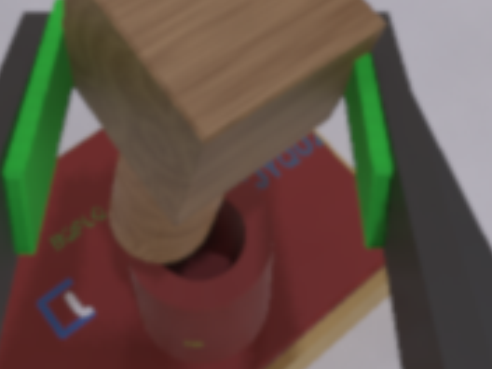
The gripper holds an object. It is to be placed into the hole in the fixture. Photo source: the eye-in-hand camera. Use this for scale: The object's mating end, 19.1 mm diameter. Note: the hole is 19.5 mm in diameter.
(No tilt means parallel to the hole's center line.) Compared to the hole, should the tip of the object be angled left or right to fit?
Right.
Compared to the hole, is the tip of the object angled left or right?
Left.
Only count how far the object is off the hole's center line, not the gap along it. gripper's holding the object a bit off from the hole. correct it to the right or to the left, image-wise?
to the right
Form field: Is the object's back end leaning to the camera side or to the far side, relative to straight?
The back end leans 6° to the camera side.
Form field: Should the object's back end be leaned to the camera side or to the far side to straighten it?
The back end should be leaned 6° to the far side.
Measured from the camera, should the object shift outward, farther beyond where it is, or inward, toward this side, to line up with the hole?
Outward
